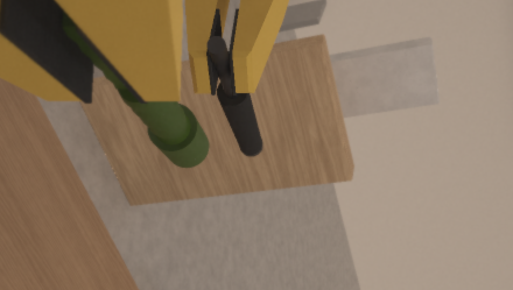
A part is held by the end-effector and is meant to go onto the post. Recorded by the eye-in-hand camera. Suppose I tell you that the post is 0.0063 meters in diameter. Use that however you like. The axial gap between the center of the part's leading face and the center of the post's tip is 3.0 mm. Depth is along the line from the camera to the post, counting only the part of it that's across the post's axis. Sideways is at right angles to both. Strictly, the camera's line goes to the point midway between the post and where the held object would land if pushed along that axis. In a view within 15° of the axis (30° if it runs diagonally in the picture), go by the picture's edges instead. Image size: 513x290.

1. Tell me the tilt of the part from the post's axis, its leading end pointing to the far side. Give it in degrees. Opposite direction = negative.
-1

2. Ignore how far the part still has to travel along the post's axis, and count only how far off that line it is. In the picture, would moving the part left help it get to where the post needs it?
No

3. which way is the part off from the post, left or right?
left

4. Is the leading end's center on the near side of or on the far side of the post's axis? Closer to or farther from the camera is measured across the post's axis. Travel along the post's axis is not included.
near side
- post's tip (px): [216, 44]
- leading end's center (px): [187, 146]
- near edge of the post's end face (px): [220, 52]
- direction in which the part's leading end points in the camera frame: [0.03, 0.16, 0.99]
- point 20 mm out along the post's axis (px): [206, 18]
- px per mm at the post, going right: 3.0
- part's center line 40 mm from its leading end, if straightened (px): [157, 110]
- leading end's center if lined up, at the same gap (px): [215, 41]
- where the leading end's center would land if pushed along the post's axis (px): [189, 148]
